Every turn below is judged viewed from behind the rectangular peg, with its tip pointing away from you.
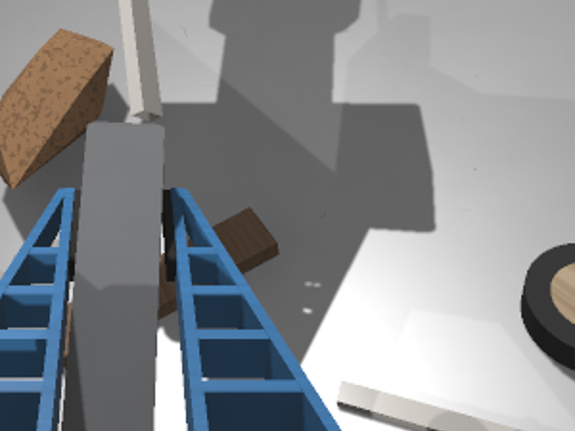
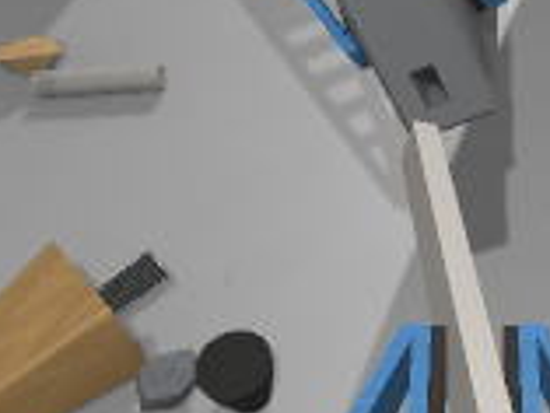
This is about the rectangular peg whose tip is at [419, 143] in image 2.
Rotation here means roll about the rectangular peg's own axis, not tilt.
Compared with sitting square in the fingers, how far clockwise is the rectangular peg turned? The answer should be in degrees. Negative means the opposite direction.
15
